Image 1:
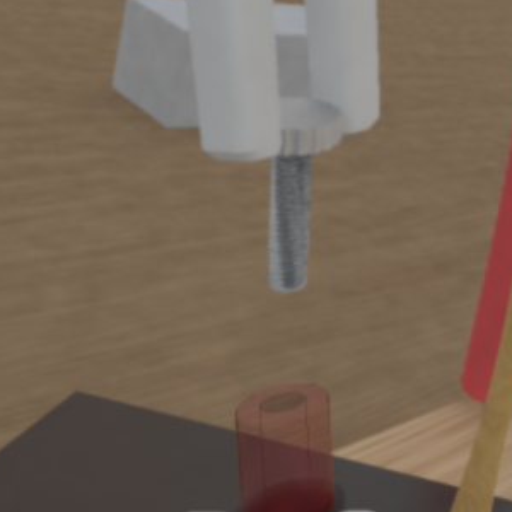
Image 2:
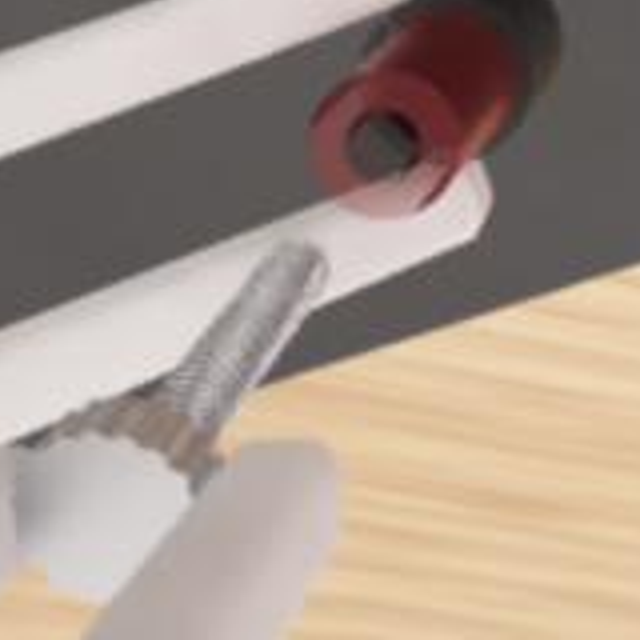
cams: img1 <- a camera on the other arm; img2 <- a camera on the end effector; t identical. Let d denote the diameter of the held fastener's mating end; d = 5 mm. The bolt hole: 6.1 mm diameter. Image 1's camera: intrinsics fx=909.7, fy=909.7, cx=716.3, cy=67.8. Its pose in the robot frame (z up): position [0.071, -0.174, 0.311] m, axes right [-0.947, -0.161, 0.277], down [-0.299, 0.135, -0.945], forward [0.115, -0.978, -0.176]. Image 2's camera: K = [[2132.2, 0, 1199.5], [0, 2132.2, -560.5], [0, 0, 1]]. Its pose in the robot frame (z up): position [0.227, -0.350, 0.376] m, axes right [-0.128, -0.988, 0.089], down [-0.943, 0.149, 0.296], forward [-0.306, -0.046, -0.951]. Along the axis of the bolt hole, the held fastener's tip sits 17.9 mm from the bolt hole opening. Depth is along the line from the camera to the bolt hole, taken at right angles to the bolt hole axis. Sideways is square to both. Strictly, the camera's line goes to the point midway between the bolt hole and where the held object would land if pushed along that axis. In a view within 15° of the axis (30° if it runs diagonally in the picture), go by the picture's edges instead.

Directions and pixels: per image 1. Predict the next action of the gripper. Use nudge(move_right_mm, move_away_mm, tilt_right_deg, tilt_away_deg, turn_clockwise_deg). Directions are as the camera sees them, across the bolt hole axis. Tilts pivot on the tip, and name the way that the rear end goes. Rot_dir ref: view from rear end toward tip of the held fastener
nudge(-1.5, 1.4, -4, 11, 0)
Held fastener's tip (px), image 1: (287, 283)
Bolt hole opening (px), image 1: (282, 402)
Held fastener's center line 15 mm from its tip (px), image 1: (290, 185)
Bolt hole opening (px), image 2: (382, 147)
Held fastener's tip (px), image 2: (300, 265)
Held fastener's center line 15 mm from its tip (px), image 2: (195, 404)
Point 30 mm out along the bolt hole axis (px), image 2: (230, 311)
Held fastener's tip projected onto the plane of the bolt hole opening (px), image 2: (383, 172)
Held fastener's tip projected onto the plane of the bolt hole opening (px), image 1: (294, 404)
